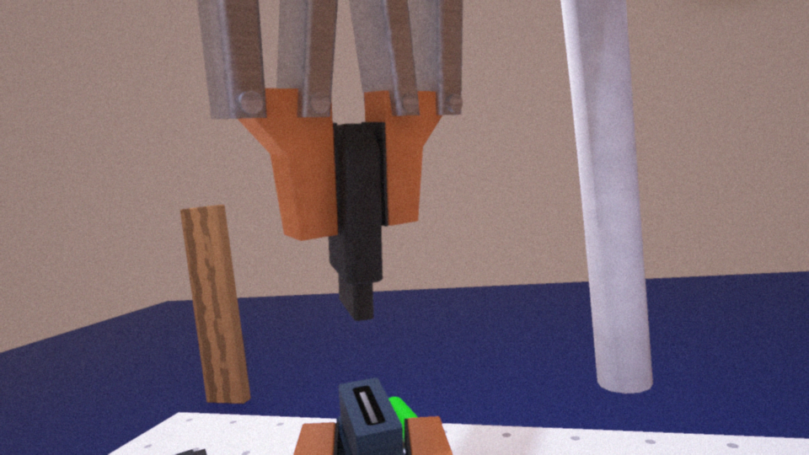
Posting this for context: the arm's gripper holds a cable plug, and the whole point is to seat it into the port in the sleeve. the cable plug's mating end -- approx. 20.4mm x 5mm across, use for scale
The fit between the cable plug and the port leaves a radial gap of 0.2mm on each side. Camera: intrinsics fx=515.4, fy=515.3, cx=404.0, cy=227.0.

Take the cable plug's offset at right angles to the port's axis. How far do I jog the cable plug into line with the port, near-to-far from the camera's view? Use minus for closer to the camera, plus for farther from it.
+4 mm
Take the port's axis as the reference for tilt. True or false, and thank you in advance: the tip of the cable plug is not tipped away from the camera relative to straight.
True
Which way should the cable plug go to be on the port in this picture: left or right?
right
